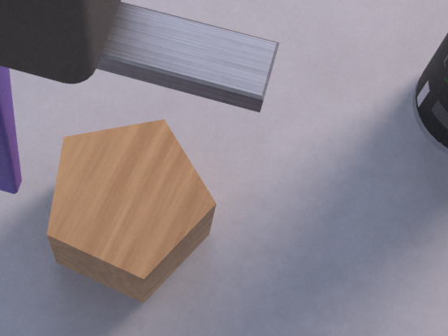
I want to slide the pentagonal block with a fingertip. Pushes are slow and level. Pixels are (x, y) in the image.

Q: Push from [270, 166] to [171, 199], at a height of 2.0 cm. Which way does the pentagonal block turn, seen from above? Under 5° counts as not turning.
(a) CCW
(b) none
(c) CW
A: b
